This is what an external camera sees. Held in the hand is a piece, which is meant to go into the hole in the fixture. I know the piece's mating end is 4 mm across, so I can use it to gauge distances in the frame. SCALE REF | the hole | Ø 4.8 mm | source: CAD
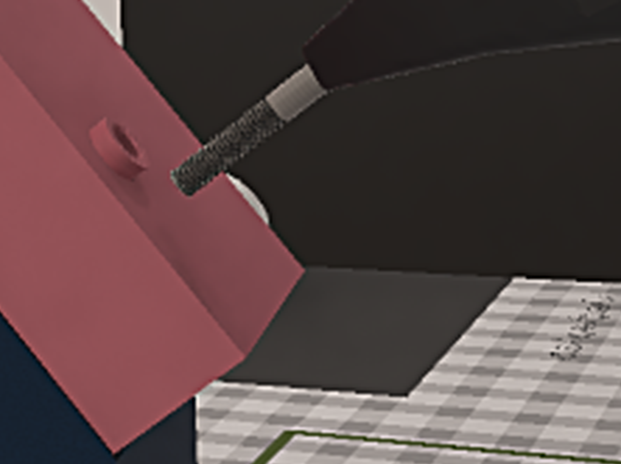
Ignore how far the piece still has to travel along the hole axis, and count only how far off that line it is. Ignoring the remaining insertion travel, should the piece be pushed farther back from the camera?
Yes.
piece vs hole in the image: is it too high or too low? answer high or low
low
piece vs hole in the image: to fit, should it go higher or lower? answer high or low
high
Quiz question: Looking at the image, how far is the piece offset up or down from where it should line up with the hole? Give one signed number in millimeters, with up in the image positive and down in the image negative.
-8.0 mm
